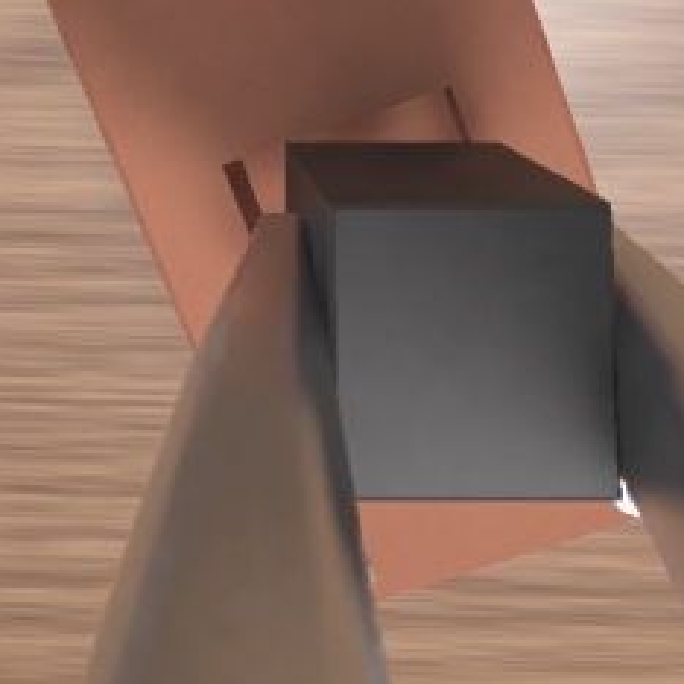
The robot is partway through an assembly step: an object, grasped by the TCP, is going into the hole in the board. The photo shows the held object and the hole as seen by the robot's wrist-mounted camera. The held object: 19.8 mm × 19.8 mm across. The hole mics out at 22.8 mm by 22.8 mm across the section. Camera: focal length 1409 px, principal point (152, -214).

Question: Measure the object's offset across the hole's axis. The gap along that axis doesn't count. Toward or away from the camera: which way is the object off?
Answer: Toward the camera
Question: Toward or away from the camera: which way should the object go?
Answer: Away from the camera
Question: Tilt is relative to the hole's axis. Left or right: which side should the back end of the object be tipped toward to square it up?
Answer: Left
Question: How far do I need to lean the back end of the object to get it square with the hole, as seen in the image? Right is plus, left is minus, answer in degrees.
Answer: -6°
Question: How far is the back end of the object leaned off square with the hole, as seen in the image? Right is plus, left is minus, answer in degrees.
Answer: 6°
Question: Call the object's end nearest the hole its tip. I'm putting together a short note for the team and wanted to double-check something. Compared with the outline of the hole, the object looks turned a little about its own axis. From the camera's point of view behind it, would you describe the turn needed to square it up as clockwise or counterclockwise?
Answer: Counterclockwise
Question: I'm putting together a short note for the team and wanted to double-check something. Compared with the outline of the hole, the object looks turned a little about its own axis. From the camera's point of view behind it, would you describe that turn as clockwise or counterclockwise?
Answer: Clockwise
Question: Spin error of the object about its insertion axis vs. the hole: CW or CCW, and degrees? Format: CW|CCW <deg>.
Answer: CW 21
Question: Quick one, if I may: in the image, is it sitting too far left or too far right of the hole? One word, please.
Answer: right
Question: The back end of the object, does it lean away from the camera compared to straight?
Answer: No
